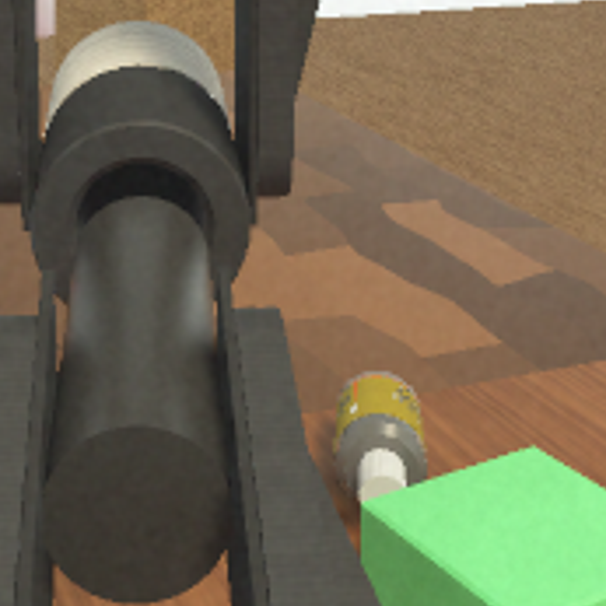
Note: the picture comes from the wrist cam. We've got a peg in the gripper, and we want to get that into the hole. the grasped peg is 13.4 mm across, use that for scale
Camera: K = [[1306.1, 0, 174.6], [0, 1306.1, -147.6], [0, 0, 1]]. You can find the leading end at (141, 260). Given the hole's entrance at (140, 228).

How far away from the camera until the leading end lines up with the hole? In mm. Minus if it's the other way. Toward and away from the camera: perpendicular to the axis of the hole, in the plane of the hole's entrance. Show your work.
Leading end at (141, 260), hole at (140, 228)
Gap along the axis ≈ 7.7 mm
Pushed straight in, it lands at (140, 228)
Its miss has a component of 0.2 px closer to the camera
Scale that way ≈ 9.05 px/mm
Offset = 0.2 / 9.05 = 0.0 mm
Answer: 0.0

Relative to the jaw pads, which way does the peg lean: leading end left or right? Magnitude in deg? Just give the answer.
1° right

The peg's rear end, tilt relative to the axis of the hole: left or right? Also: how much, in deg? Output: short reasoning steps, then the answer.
Leading end at (141, 260)
30 mm back along its center line: (138, 434)
If it were straight, that would be at (146, 434)
The difference has a component of 8.3 px left
At about 13.05 px/mm, that's 8.3 / 13.05 = 0.6 mm
Its rear end leans asin(0.6 / 30) = 1° that way, so its leading end points right
Answer: 1° left

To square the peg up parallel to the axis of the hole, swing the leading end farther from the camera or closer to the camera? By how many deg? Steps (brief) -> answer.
If it were straight, the peg would be seen about 25° from end-on
It's seen about 25° from end-on
Its rear end leans 25 - 25 = 0°
Answer: 0°
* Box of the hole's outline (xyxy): [76, 166, 205, 290]
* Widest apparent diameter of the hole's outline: 130 px
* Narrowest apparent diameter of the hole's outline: 123 px
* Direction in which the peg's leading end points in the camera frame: [-0.02, -0.13, 0.99]
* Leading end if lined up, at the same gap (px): (141, 261)
